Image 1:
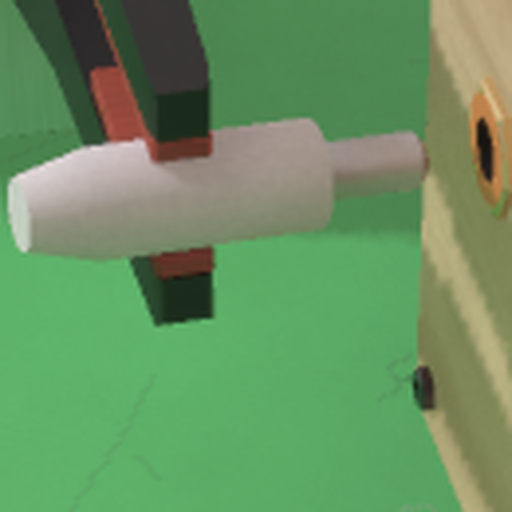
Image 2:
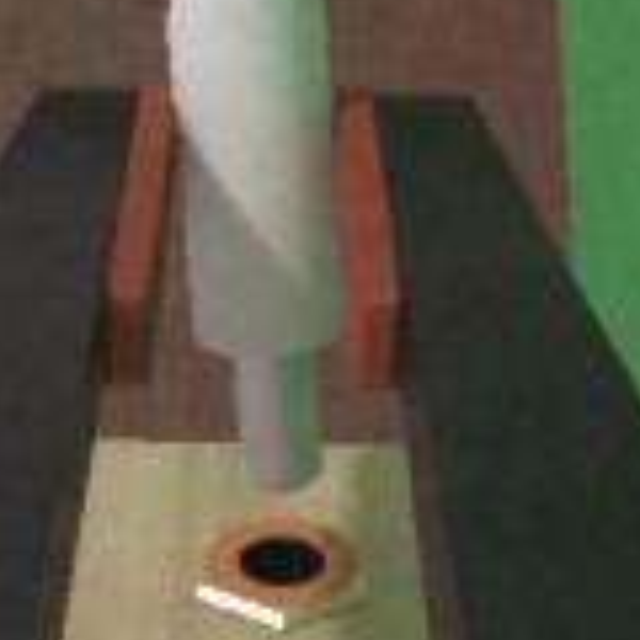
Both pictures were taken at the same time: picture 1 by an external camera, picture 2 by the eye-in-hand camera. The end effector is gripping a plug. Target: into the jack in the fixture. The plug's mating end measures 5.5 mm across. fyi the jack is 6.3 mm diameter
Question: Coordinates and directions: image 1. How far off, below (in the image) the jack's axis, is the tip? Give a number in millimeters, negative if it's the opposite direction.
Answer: 0.0
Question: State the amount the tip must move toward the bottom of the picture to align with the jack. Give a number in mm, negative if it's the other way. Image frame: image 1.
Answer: 0.0
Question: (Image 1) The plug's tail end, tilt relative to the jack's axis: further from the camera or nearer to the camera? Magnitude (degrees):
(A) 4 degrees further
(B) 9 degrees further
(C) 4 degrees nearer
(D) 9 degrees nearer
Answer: D
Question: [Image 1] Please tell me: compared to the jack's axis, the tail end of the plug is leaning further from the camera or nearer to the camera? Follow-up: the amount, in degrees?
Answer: nearer, 9 degrees
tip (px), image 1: [420, 159]
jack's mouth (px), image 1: [485, 149]
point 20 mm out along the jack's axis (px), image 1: [281, 178]
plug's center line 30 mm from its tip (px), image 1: [119, 201]
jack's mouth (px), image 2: [281, 561]
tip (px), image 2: [283, 480]
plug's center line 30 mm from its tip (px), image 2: [249, 54]
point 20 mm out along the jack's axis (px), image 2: [287, 301]
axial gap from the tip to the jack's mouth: 6.4 mm
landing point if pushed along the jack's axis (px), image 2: [281, 561]
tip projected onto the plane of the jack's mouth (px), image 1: [485, 149]
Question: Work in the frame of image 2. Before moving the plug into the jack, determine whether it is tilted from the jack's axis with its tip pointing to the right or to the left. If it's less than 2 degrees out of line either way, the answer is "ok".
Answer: right
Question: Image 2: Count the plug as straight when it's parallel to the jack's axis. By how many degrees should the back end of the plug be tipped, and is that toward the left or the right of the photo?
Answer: 6°, toward the right.
